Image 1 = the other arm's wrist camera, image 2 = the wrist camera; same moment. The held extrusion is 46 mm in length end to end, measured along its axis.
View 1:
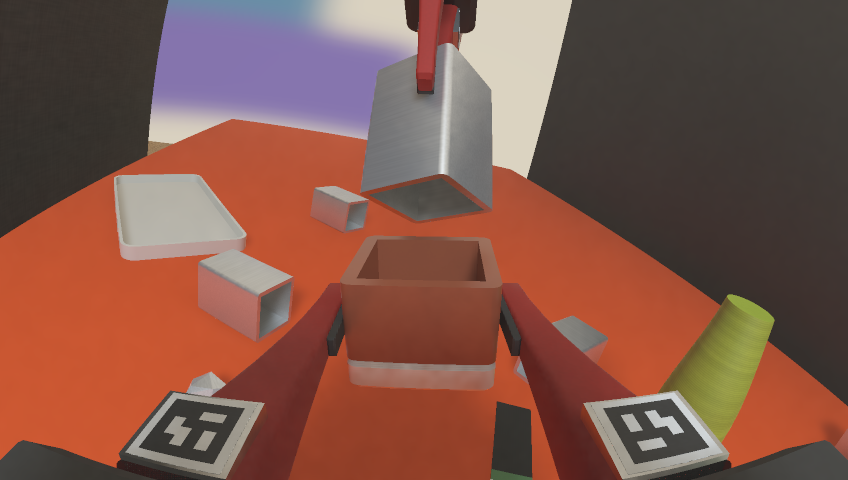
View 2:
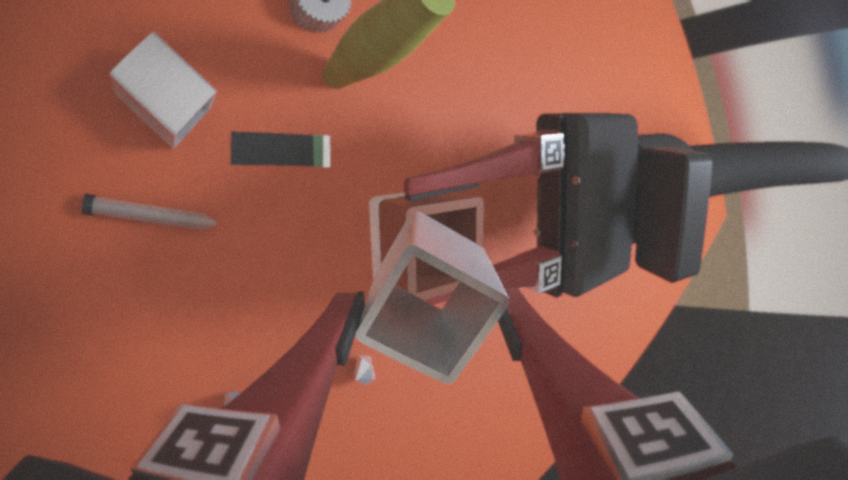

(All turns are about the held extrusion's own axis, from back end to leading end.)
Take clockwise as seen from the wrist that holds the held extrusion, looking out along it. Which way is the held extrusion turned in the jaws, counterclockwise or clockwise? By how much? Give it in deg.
Clockwise, 31.5°
